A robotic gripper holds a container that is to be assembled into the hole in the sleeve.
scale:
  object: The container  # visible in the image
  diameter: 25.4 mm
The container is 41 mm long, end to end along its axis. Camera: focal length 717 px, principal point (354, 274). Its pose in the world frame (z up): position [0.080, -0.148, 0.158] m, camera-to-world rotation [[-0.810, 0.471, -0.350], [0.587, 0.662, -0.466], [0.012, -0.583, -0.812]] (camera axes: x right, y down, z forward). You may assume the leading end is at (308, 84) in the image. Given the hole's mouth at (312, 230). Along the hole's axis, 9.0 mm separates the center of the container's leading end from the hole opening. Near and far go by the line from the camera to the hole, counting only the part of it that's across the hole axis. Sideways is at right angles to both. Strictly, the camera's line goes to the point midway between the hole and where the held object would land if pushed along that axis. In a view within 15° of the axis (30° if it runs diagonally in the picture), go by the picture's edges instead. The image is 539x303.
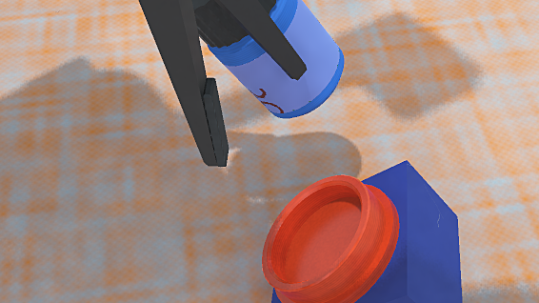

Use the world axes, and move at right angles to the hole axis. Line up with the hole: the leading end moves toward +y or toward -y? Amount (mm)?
+y, 34.3 mm
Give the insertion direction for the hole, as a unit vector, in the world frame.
[-0.47, 0.37, -0.80]
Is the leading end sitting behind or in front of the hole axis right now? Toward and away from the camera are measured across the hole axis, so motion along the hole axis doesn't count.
Behind
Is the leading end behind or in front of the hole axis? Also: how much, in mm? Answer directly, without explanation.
Behind, 36.0 mm
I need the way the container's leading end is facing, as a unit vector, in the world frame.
[-0.47, 0.26, -0.85]
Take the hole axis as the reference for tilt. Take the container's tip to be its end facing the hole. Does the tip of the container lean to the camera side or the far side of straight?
It leans to the far side, by 7°.
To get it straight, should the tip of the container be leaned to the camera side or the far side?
Lean it 7° to the camera side.
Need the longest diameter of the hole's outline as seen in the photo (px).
115 px
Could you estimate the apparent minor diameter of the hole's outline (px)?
67 px
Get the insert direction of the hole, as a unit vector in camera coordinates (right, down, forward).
[0.58, 0.49, 0.64]
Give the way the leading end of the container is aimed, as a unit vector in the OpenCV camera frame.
[0.52, 0.44, 0.73]
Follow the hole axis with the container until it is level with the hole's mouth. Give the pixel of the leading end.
(328, 105)
